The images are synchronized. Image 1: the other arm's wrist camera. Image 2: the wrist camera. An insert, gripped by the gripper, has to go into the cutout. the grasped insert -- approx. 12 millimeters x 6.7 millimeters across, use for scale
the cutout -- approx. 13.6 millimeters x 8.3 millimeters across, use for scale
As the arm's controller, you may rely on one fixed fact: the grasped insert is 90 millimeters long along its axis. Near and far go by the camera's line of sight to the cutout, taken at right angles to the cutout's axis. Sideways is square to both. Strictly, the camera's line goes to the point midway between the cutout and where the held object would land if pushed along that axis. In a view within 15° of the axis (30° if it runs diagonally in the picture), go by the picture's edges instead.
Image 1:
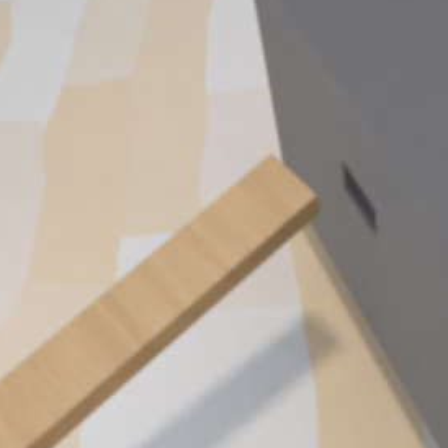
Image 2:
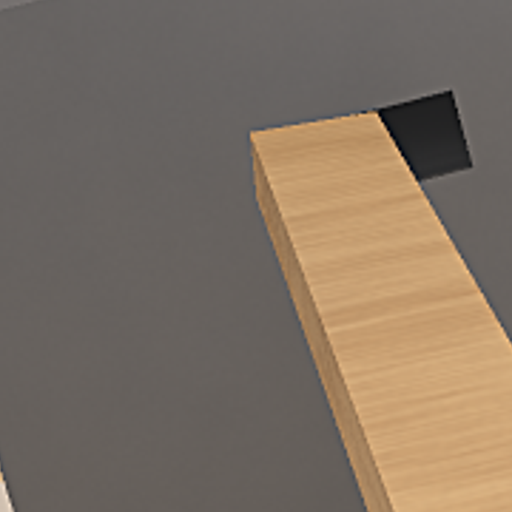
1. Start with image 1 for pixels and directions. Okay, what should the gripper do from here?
Swing the insert's back end 19 degrees up in the image, pivoting on its leading end. Turn it 11 degrees counterclockwise, as seen from its back end. Move the insert 6.9 mm down in the image and 1.3 mm closer to the camera. Then push it straight in.
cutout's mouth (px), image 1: [359, 199]
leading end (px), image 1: [296, 182]
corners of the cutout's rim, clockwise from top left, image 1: [341, 159], [375, 210], [377, 240], [344, 189]
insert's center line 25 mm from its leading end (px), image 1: [185, 277]
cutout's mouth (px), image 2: [397, 145]
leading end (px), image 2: [316, 154]
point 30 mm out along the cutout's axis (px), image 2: [366, 243]
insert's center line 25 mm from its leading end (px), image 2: [371, 273]
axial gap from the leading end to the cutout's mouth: 9.2 mm
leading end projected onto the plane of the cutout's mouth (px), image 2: [328, 129]
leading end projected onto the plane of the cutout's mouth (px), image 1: [343, 164]

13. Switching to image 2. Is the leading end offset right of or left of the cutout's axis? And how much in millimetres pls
7.0 mm left
